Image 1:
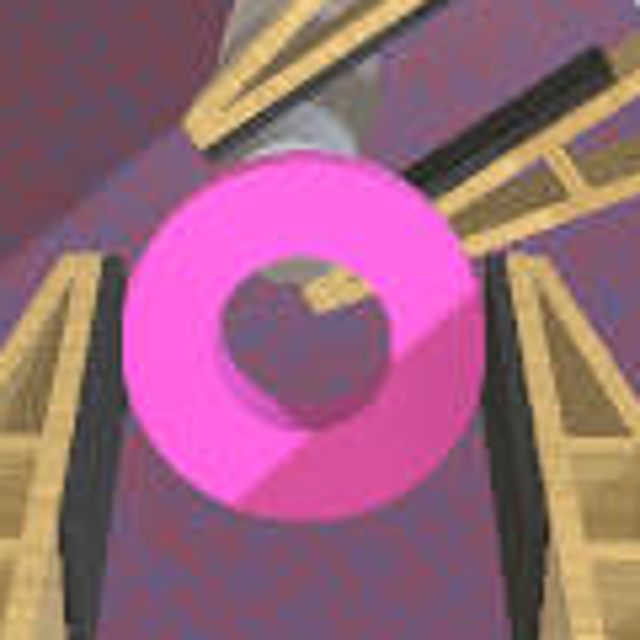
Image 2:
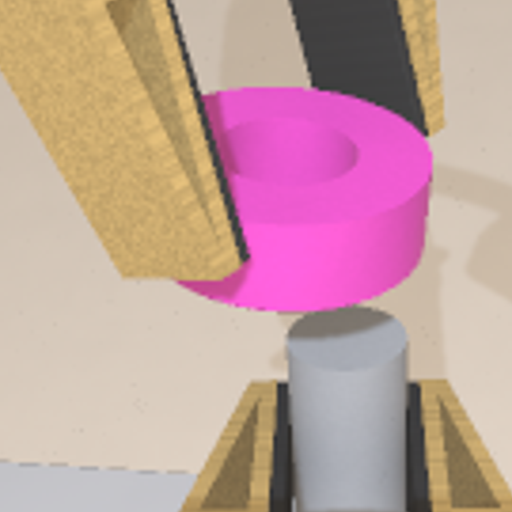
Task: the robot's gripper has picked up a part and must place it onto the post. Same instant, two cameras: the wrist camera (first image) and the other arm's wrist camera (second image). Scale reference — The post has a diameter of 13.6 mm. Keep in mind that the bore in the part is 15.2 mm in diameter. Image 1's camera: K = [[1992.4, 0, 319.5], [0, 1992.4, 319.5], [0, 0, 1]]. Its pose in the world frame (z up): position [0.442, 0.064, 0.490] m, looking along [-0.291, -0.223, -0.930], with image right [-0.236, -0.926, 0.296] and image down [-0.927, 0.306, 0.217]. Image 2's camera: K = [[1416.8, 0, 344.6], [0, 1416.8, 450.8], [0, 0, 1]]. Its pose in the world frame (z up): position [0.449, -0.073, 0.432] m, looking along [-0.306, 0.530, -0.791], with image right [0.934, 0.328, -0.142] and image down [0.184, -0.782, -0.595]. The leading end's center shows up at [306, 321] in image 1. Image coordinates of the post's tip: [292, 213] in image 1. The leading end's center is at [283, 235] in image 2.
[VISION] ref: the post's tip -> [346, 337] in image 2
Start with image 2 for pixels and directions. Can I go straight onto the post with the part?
No. Swing the part's back end 5° to the left, pivoting on its leading end. Shift the part 6.6 mm to the right and 3.3 mm toward the viewer. Then slide it straight on.
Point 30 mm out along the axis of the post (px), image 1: [290, 299]
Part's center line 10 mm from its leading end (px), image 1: [303, 344]
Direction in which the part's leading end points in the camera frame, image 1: [0.02, -0.20, 0.98]
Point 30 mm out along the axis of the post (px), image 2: [340, 83]
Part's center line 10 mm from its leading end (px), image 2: [286, 152]
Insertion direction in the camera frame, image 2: [0.02, 0.80, 0.61]
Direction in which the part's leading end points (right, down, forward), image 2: [-0.06, 0.77, 0.63]
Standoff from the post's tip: 11.4 mm
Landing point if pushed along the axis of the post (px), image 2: [288, 323]
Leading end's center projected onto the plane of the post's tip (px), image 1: [306, 288]
